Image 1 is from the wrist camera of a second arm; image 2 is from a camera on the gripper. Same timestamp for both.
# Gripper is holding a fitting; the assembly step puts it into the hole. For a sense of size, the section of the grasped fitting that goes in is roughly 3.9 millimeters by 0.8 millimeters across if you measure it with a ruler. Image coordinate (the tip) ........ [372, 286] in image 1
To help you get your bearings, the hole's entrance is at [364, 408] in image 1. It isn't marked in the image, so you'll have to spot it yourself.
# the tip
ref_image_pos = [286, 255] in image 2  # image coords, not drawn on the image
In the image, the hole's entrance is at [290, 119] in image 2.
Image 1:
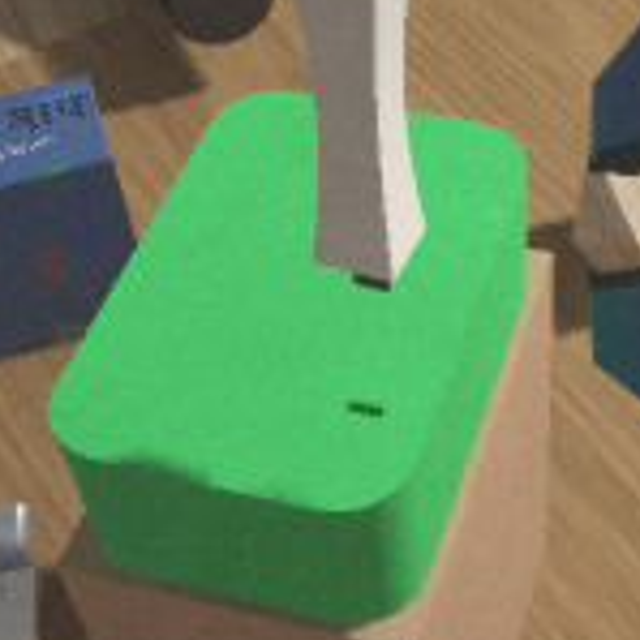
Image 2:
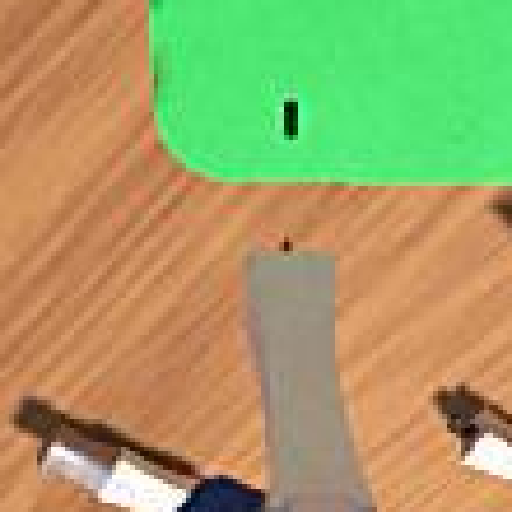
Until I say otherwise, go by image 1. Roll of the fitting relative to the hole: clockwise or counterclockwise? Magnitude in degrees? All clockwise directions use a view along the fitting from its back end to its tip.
Hard to tell from this view: probably between 19 degrees clockwise and 10 degrees counterclockwise. I'd look again from closer, or from another side.
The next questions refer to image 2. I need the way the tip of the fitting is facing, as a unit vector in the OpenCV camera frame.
[-0.02, -0.59, 0.80]
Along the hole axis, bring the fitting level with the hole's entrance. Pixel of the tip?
[290, 141]
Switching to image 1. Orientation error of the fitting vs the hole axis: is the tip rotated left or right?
Left
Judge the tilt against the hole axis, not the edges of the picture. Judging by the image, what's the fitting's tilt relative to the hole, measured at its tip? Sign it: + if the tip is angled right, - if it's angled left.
-2°
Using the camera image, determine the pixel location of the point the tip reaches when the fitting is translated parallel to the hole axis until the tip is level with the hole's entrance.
[387, 413]
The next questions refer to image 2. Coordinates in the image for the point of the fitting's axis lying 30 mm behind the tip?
[310, 481]
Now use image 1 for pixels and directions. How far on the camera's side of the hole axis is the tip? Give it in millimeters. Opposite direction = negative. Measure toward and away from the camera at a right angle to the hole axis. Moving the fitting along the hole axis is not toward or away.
1.0
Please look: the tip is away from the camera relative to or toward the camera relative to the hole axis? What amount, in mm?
Toward, 1.0 mm
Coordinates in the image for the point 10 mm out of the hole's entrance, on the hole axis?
[355, 348]
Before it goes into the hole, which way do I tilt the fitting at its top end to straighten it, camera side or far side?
Camera side
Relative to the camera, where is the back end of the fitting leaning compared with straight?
Away from the camera
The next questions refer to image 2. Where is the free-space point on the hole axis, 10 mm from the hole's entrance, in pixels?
[288, 173]
